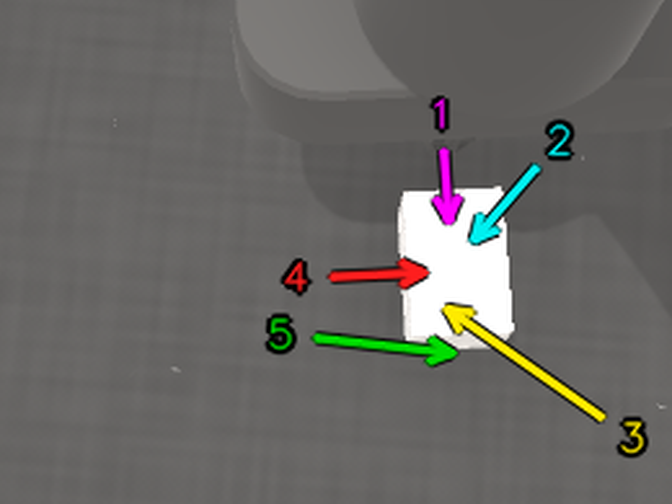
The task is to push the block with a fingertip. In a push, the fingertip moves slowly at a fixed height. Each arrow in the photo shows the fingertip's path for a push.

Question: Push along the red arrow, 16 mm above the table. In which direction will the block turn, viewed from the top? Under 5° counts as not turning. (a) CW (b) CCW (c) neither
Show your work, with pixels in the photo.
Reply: The push goes from [333, 276] to [423, 272].
In the photo, it goes mostly right.
The center of mass is at [452, 271].
The push's line passes through the center of mass.
Pushing right, through the center of mass, slides it with almost no turn.
Answer: c
